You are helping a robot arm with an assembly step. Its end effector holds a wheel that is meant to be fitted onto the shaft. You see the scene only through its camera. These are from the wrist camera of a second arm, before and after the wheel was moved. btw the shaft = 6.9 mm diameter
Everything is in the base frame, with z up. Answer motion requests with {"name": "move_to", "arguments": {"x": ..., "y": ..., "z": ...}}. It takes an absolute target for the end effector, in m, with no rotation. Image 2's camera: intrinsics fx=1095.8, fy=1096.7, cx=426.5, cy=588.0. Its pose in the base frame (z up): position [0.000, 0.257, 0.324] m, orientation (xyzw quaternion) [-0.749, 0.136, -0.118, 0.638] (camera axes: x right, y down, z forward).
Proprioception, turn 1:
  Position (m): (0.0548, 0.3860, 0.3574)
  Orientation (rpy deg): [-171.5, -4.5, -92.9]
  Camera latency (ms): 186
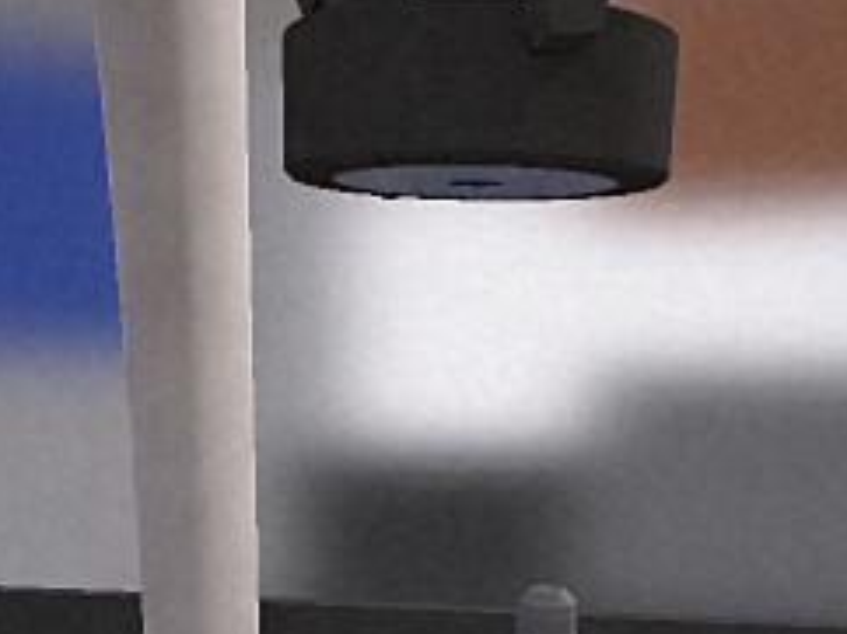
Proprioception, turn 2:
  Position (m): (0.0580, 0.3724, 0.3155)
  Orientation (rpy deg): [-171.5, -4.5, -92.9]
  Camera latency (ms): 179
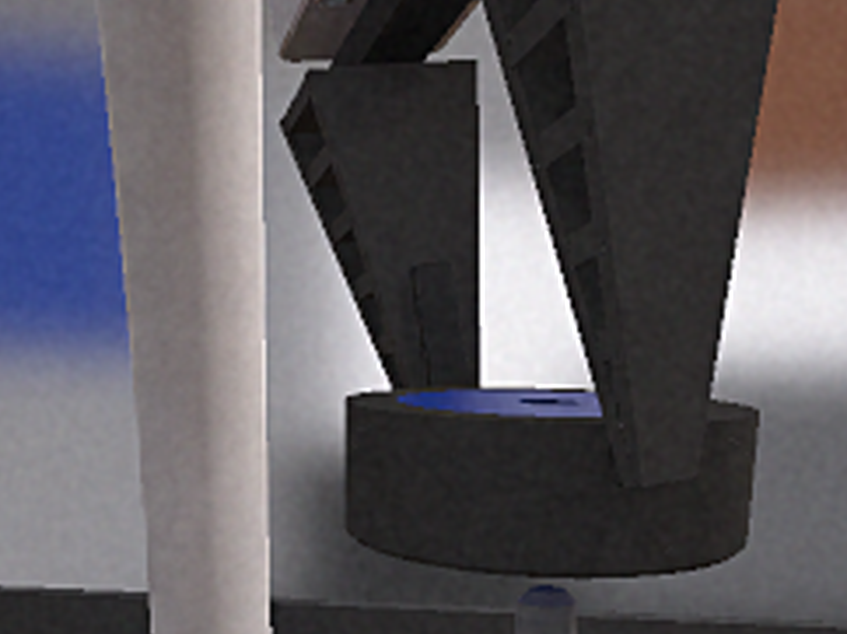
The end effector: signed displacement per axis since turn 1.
(0.0032, -0.0136, -0.0419)

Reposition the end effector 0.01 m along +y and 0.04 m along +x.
{"name": "move_to", "arguments": {"x": 0.0980, "y": 0.3824, "z": 0.3155}}

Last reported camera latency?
179 ms
